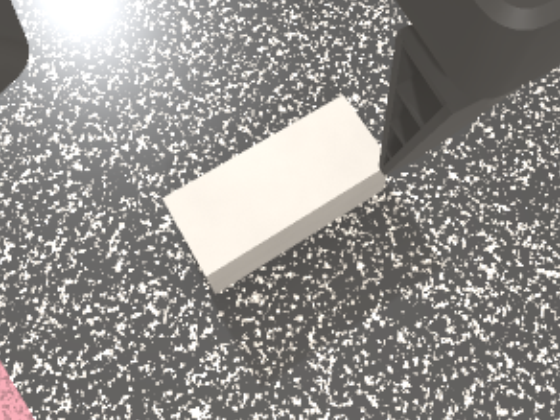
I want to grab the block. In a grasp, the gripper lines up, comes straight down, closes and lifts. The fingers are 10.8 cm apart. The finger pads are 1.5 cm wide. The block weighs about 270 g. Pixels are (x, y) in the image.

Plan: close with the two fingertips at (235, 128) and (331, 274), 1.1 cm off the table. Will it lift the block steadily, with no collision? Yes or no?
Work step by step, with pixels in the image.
Way in: clear.
The fingers overlap it by 4.0 cm from their tips.
Width at the pads: 4.9 cm
Once gripped, the pads press on it head-on.
Weight: about 270 g
Center of mass: (279, 194), 0.2 cm horizontally from the middle of where it's gripped
The pads can hold that.
Answer: Yes
